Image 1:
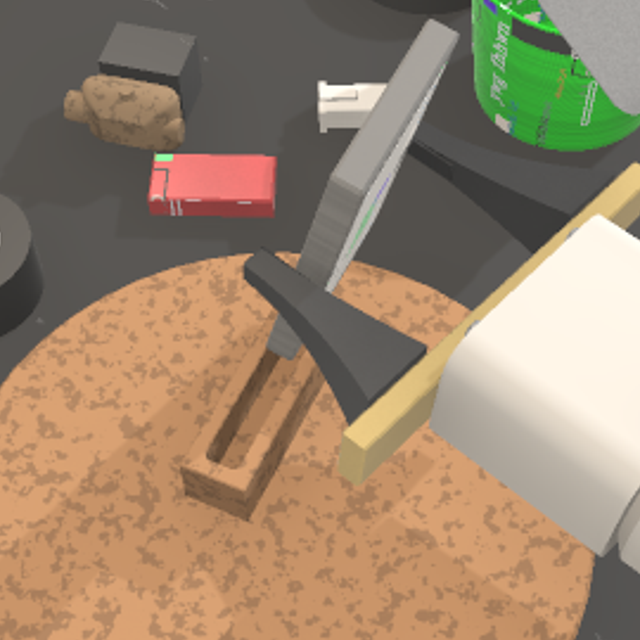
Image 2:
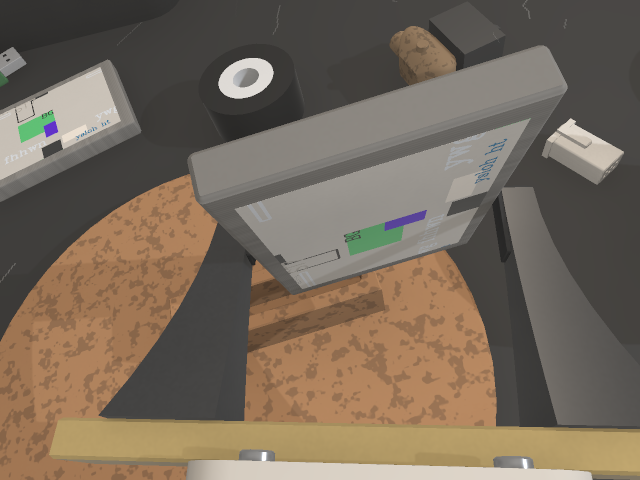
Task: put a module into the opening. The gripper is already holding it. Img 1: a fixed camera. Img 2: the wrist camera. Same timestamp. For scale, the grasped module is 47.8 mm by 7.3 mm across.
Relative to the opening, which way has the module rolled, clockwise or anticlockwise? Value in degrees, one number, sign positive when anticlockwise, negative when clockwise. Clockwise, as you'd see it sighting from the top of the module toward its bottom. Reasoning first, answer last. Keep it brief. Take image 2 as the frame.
Across its bottom, its midline runs from (290, 282) to (460, 231)
Matched to the opening, that would run from (291, 283) to (460, 230)
So it's rolled about 1° clockwise
So: -1
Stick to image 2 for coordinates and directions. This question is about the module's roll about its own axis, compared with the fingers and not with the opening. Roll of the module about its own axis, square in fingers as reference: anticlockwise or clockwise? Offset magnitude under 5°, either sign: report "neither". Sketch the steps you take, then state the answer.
Across its bottom, its midline runs from (290, 282) to (460, 231)
Square in the fingers, that would run from (288, 258) to (466, 255)
So it's rolled about 16° anticlockwise
So: anticlockwise
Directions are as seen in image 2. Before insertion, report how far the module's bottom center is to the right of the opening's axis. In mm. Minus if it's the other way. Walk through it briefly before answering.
Bottom at (375, 256), opening at (270, 293)
Gap along the axis ≈ 3.0 mm
Pushed straight in, it lands at (376, 262)
Its miss has a component of 109.6 px to the right
Scale that way ≈ 3.74 px/mm
Offset = 109.6 / 3.74 = 29.3 mm
So: +29.3
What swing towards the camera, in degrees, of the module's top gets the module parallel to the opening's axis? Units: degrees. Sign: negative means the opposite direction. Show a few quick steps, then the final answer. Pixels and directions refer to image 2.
If it were straight, the module would be seen about 28° from end-on
It's seen about 14° from end-on
Its top leans 28 - 14 = 14° nearer to the camera, so its bottom points further from the camera
So: -14
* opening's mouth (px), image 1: (267, 381)
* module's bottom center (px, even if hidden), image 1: (321, 282)
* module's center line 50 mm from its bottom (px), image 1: (372, 161)
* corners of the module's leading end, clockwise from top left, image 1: (351, 209), (371, 220), (289, 359), (268, 347)
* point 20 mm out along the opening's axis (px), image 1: (262, 331)
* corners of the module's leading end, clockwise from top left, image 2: (288, 272), (456, 221), (464, 241), (293, 292)
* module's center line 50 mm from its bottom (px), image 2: (373, 184)
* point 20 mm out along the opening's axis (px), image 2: (248, 259)
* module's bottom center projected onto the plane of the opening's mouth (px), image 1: (321, 289)
